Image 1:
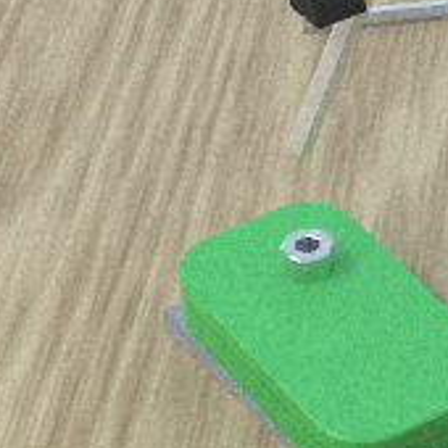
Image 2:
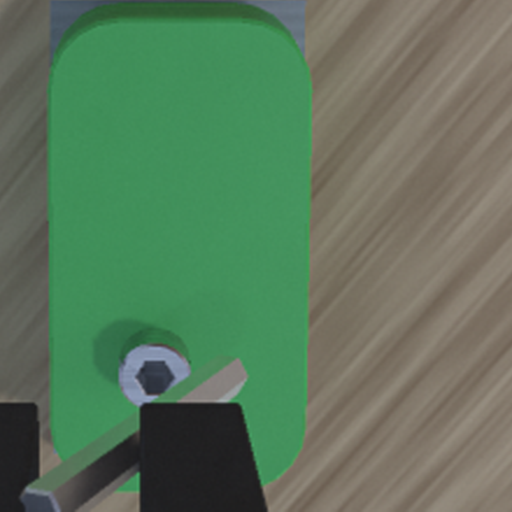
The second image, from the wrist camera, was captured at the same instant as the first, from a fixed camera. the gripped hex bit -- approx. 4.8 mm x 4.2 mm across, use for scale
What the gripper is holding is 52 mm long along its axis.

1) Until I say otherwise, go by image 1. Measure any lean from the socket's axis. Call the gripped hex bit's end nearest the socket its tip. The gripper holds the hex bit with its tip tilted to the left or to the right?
The tip is tilted to the left.

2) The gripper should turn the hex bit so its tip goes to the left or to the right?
So the tip goes to the right.

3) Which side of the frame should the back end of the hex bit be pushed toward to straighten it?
Left

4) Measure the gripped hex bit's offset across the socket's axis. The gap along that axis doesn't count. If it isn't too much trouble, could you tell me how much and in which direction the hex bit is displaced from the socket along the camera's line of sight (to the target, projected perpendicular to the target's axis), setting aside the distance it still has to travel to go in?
18.1 mm toward the camera
